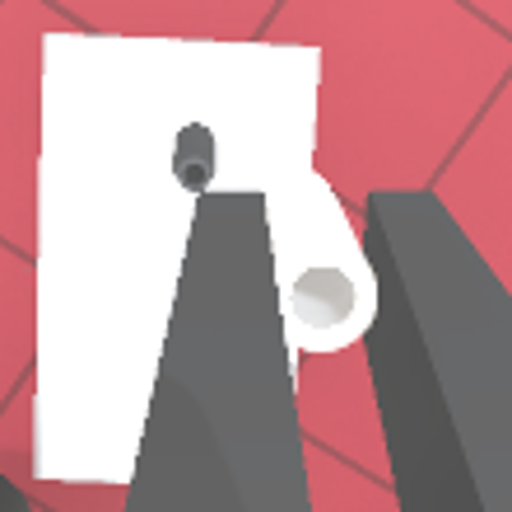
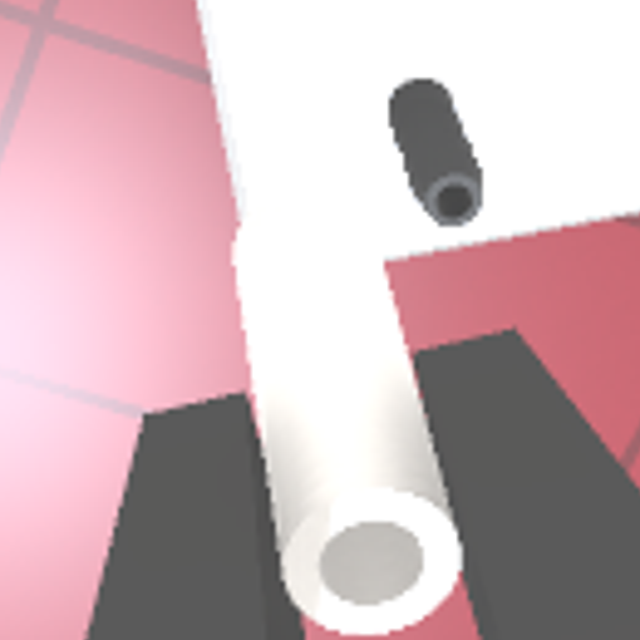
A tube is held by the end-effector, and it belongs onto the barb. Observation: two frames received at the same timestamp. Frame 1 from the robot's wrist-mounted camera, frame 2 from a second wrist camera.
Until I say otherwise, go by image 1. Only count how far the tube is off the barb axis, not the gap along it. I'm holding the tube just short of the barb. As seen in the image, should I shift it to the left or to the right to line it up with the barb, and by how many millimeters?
To the left, 10 mm
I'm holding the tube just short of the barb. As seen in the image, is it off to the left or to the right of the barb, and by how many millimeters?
To the right, 10 mm
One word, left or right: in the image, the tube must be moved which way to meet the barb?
left
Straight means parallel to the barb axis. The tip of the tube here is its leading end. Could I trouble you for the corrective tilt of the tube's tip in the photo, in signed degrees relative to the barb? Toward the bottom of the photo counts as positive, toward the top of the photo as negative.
-3°
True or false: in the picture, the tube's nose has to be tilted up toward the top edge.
True
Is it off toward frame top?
No
